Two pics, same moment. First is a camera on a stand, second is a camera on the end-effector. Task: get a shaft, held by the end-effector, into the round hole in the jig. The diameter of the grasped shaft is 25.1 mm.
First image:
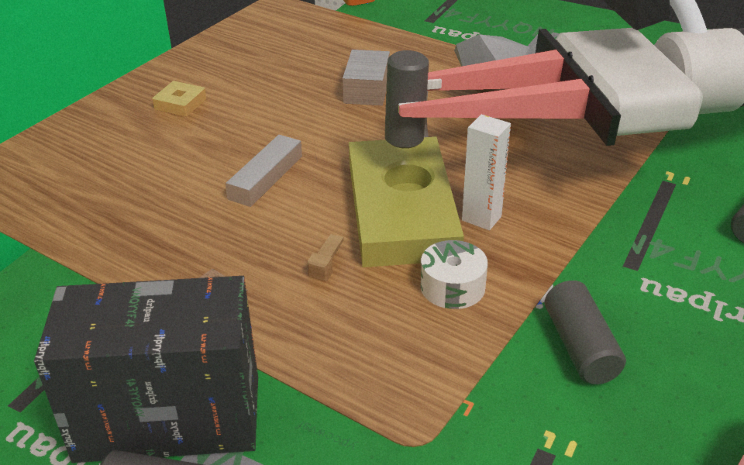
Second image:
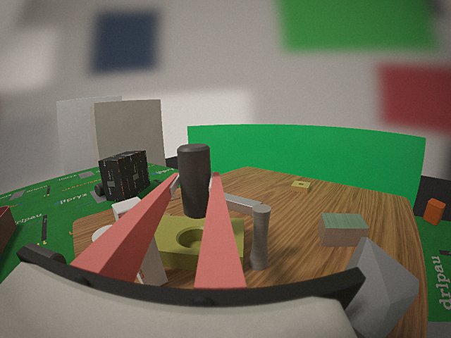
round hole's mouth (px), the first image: (407, 175)
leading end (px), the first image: (404, 139)
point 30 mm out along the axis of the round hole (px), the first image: (408, 136)
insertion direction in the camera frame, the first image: [0.01, 0.78, 0.63]
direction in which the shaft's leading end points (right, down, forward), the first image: [-0.02, 0.80, 0.61]
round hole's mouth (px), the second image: (194, 236)
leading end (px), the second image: (198, 212)
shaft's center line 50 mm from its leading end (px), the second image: (193, 154)
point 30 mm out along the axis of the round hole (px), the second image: (190, 207)
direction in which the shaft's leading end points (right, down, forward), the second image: [0.02, 0.95, 0.30]
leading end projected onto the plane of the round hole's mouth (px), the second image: (201, 235)
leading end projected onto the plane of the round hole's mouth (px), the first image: (403, 170)
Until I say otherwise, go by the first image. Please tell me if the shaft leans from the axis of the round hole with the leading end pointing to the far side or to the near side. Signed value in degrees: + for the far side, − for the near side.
-1.7
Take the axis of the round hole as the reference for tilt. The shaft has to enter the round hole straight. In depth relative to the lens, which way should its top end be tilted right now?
Toward the lens
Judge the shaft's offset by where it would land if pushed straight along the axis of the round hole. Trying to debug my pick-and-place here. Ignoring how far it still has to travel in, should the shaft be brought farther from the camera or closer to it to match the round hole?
Closer
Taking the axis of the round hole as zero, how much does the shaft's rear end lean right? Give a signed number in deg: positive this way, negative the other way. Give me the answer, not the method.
2.0
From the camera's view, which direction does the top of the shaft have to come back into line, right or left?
Left
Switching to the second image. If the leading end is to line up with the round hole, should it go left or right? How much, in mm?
left, 6.1 mm
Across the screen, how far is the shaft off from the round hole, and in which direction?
6.1 mm to the right
